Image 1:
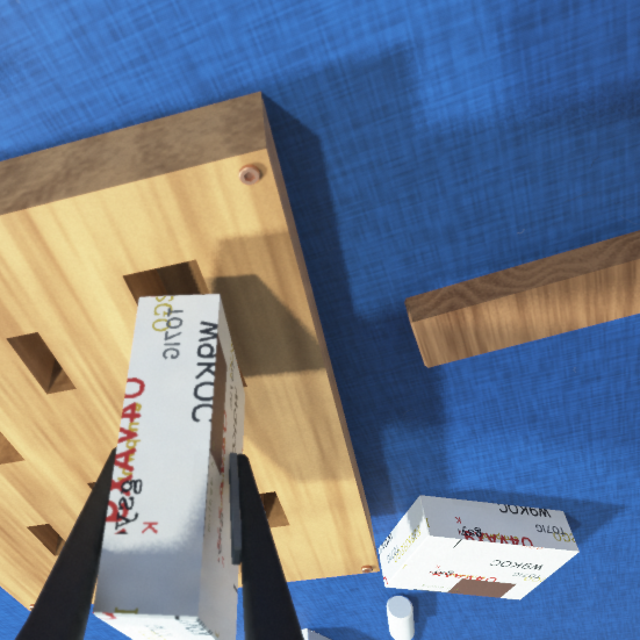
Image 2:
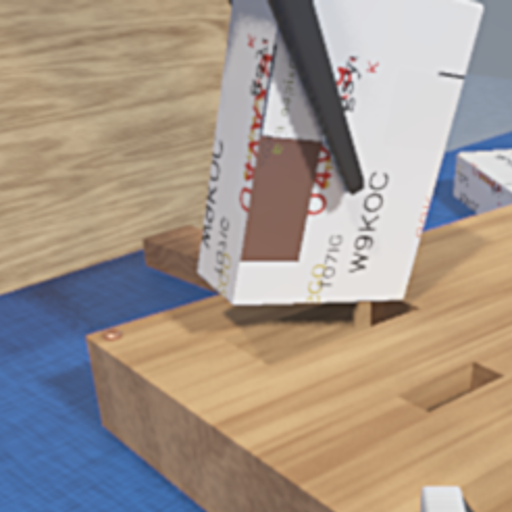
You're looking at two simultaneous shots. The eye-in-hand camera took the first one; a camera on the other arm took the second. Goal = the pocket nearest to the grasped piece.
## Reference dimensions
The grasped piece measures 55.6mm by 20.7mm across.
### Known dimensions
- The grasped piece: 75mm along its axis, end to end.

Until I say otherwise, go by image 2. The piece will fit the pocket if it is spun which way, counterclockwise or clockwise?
counterclockwise
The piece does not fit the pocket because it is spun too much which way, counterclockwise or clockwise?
clockwise
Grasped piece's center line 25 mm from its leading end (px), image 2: (322, 197)
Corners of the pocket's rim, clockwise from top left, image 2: (222, 338), (371, 287), (420, 308), (269, 365)
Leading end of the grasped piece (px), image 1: (198, 349)
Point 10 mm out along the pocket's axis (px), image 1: (188, 360)
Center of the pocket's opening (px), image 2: (324, 322)
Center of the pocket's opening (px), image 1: (189, 335)
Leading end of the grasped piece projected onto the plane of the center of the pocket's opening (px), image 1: (198, 323)
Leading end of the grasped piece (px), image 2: (303, 287)
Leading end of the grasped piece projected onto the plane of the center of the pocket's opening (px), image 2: (304, 322)
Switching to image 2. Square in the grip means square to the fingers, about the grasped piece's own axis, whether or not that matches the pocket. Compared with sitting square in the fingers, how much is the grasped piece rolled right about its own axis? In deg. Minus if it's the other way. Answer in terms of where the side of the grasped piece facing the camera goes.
+12
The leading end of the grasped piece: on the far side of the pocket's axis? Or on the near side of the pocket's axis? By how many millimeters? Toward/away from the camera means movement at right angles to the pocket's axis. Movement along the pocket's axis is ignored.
1 mm to the far side
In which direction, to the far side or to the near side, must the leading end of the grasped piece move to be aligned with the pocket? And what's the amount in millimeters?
1 mm to the near side
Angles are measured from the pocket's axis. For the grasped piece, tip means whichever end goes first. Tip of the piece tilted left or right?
Left
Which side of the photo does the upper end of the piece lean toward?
The right.
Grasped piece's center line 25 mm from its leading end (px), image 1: (191, 431)
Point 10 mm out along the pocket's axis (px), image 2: (324, 289)
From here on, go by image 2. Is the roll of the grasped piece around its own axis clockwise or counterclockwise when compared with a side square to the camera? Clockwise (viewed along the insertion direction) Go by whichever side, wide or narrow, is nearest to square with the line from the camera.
Counterclockwise
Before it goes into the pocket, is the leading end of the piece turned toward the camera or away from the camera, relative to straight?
toward
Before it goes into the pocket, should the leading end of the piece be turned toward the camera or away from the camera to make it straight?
away
